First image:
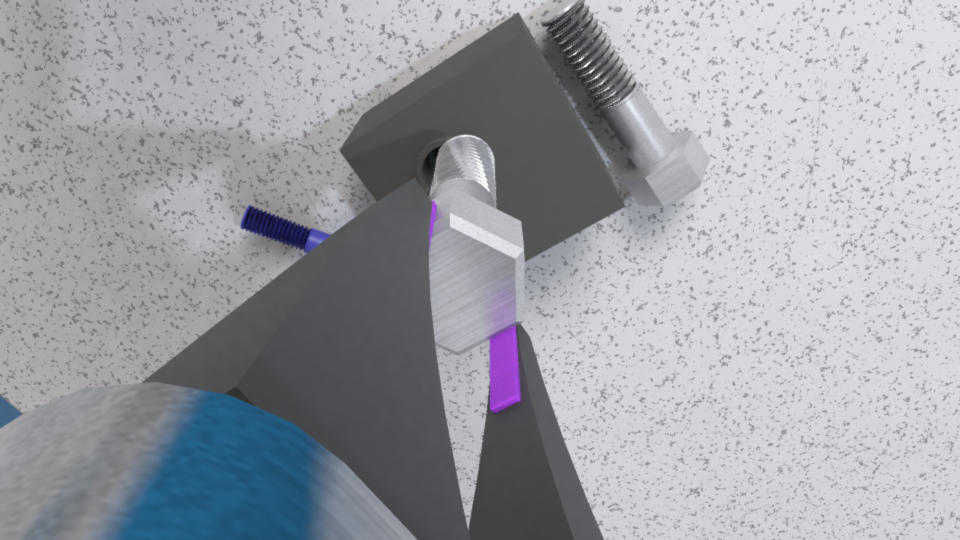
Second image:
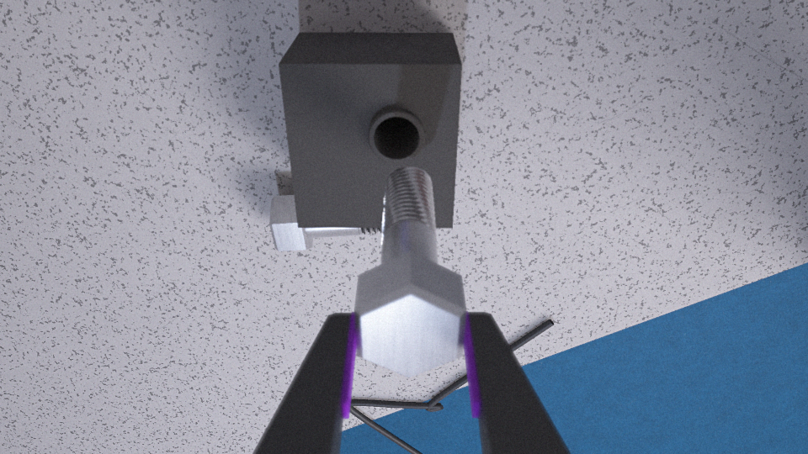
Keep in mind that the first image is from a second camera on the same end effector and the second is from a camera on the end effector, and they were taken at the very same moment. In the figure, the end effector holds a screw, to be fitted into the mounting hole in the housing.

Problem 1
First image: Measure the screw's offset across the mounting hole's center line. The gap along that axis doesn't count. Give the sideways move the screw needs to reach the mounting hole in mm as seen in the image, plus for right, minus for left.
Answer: -4.4 mm

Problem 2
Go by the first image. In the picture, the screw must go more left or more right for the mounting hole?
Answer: More left

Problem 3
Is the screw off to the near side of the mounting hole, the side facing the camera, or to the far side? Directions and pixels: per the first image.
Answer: near
